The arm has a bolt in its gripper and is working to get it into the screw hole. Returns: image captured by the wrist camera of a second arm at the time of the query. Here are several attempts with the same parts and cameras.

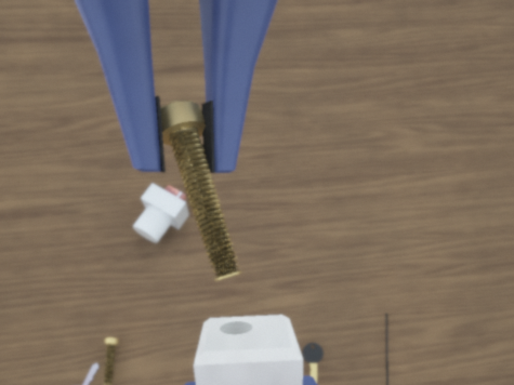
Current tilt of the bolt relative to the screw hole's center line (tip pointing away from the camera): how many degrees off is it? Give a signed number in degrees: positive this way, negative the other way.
-16
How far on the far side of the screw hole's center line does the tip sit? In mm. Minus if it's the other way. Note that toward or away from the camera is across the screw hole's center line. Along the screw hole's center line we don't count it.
+3.9
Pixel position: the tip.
[228, 277]

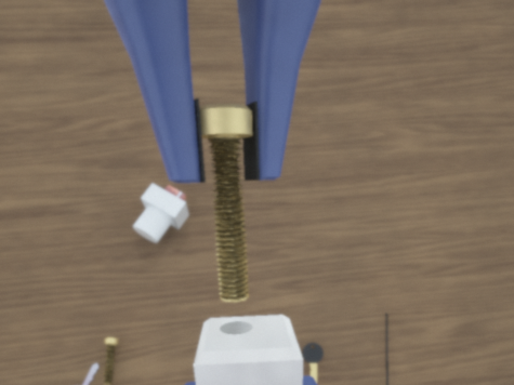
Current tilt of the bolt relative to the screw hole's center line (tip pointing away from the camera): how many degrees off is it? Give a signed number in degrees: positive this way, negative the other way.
0
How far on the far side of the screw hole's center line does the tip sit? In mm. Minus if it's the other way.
0.0
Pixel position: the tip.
[234, 297]

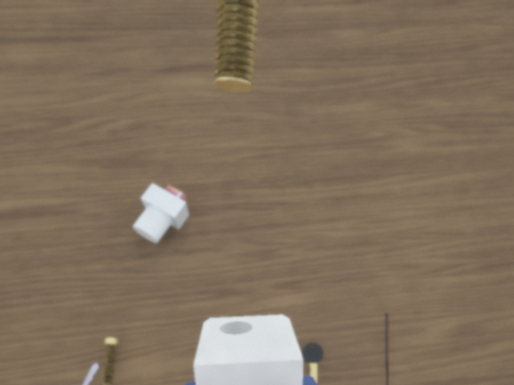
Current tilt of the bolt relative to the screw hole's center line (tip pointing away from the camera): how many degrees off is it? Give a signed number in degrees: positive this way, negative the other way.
-4
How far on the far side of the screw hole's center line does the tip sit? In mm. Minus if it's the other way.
-6.1
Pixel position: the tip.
[233, 86]

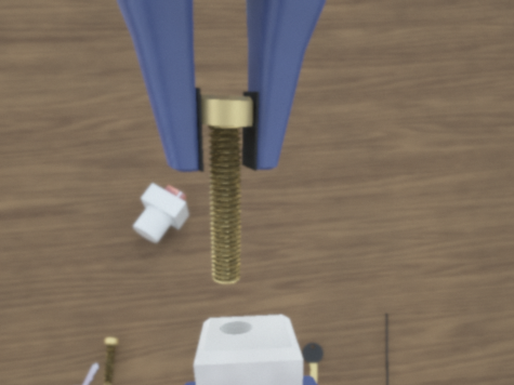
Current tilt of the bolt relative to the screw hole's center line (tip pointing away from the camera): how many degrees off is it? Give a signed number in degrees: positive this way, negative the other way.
+9
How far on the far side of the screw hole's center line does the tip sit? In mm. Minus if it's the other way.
+8.0
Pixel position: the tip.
[226, 278]

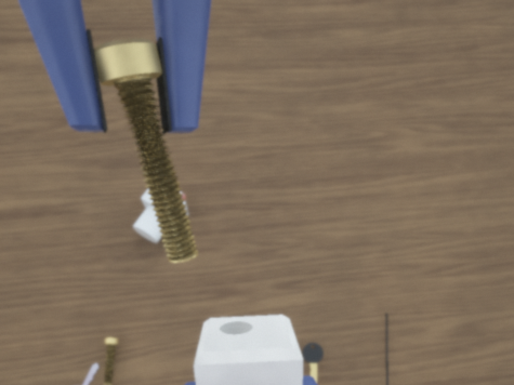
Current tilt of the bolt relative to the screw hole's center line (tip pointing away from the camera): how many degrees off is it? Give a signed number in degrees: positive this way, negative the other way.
+6
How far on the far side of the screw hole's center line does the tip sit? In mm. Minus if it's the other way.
+2.4
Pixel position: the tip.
[183, 257]

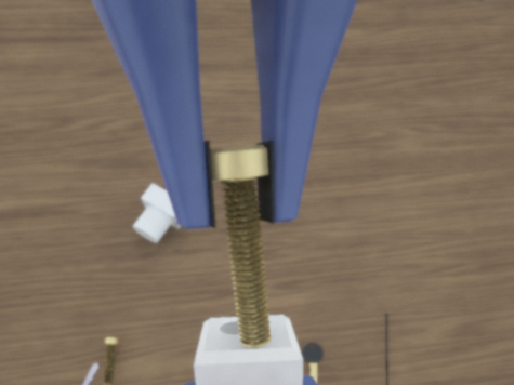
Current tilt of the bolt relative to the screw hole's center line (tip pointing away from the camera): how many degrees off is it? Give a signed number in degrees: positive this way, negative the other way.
+1
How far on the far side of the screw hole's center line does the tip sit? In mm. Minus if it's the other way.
-9.8
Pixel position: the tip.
[255, 340]

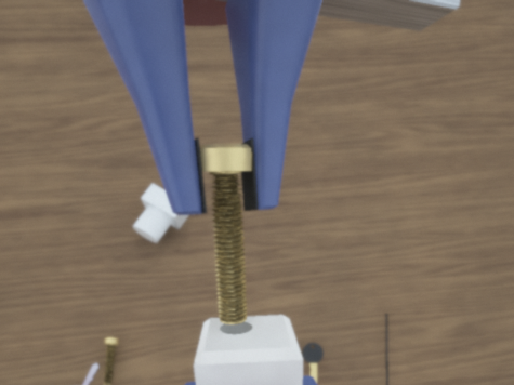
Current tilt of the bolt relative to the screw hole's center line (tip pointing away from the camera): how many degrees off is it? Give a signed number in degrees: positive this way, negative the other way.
0
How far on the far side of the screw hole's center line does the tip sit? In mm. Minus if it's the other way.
+2.1
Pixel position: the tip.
[233, 319]

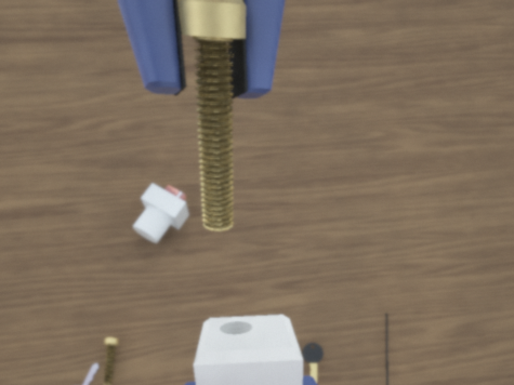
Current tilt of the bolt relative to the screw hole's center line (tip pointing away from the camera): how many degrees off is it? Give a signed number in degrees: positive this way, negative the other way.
+17
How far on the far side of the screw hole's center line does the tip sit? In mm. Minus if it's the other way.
+5.4
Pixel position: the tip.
[218, 225]
